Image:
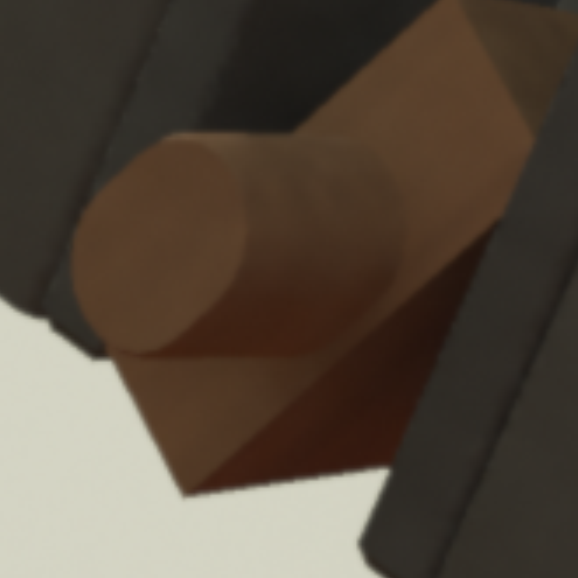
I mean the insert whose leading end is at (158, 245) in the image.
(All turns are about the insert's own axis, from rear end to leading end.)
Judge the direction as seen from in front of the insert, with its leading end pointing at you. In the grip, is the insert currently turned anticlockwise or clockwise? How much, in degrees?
26° clockwise
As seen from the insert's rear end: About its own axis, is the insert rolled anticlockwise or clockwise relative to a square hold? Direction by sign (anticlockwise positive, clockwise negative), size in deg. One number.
+26
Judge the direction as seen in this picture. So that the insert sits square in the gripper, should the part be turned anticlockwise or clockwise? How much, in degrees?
26° anticlockwise
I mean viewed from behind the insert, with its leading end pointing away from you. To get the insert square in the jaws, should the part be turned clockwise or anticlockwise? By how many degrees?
26° clockwise
